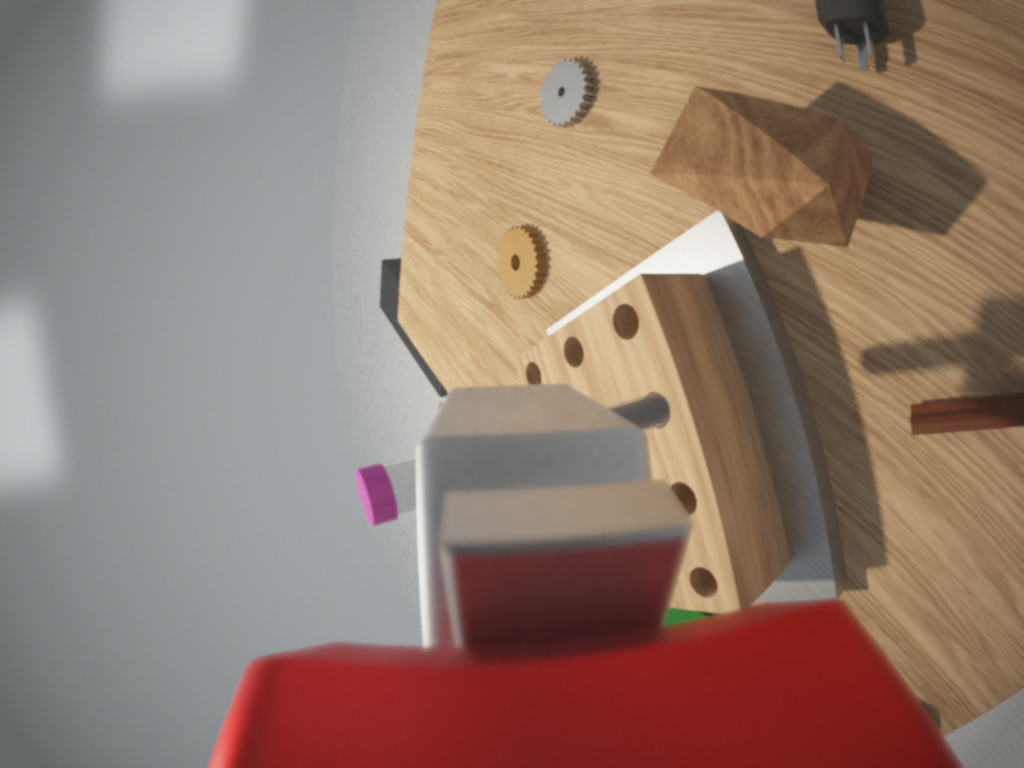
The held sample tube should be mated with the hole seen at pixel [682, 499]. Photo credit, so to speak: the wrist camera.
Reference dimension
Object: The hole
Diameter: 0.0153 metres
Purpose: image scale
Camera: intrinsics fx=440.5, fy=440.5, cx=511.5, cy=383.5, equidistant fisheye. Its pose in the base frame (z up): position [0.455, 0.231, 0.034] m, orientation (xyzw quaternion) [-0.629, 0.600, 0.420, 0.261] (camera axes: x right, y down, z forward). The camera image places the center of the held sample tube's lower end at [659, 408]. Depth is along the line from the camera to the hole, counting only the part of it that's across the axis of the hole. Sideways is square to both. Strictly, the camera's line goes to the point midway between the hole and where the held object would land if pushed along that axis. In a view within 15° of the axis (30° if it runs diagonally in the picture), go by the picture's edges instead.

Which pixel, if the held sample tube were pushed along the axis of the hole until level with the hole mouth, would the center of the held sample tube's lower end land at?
[685, 399]
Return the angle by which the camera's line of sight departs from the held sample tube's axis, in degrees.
41.5°
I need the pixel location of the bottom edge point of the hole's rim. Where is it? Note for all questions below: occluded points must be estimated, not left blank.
[689, 516]
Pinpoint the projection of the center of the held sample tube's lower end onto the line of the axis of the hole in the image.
[657, 513]
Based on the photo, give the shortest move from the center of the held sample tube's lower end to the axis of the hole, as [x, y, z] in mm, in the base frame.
[-42.0, -1.3, 0.0]
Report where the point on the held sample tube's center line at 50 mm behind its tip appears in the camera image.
[546, 445]
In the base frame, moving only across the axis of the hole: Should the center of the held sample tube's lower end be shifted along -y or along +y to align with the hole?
-y
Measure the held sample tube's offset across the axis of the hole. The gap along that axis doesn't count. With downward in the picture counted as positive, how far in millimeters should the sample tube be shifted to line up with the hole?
+35.3 mm
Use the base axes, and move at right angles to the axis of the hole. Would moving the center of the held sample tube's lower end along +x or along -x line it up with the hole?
-x
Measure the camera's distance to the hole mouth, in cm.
18.6 cm
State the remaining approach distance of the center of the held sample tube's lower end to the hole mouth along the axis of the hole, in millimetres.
16.0 mm
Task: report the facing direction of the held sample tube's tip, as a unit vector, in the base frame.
[0.00, 0.00, -1.00]
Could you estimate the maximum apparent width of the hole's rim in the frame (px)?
36 px
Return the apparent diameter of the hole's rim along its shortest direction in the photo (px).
27 px
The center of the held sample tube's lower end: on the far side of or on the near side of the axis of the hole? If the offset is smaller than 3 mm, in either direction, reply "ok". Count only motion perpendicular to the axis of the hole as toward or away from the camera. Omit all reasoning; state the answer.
near side
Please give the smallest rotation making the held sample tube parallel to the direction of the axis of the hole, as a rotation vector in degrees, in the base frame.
[0, 0, 0]
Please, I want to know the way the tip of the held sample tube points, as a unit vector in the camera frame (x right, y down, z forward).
[0.84, -0.17, 0.51]
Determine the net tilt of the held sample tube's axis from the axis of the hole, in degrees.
0.0°
